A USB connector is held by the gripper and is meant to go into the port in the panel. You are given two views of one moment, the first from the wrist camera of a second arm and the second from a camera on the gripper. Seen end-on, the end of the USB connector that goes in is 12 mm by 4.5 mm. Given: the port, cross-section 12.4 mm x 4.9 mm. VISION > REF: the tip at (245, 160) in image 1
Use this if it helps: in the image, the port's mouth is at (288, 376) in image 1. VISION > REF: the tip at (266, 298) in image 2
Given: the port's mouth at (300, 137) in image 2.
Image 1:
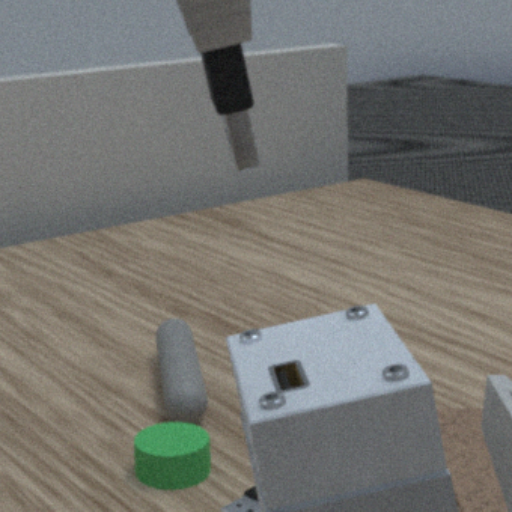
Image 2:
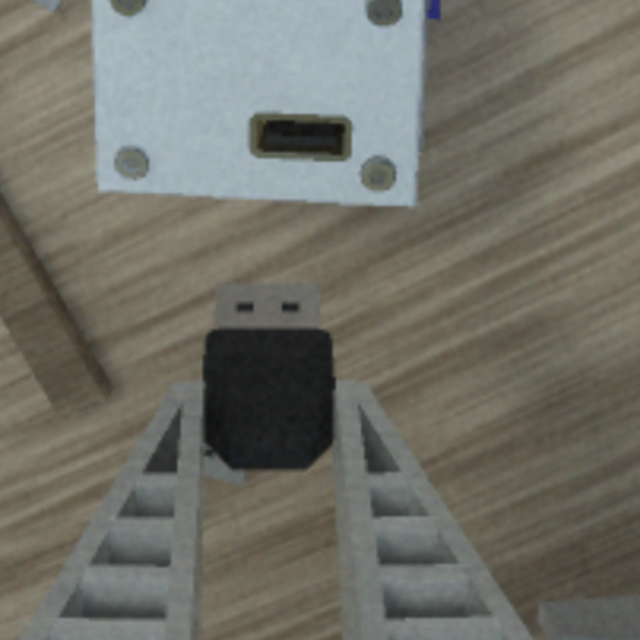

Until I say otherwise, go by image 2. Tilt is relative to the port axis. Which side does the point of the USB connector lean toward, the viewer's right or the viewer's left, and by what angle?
The viewer's left, 7°
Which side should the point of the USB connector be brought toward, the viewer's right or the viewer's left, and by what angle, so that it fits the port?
The viewer's right, 7°
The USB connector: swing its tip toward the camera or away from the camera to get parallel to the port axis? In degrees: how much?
0°
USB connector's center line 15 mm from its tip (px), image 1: (229, 88)
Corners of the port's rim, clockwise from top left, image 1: (272, 367), (295, 362), (305, 385), (281, 391)
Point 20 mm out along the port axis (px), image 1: (270, 285)
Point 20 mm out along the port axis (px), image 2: (287, 199)
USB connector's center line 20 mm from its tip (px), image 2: (268, 394)
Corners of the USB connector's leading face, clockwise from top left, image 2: (215, 282), (318, 282), (317, 314), (215, 315)
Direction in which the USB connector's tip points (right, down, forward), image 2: [0.00, -0.38, 0.93]
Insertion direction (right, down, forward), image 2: [0.11, -0.35, 0.93]
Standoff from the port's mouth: 0.0466 m
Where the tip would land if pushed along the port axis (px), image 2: (300, 136)
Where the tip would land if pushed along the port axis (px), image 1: (289, 376)
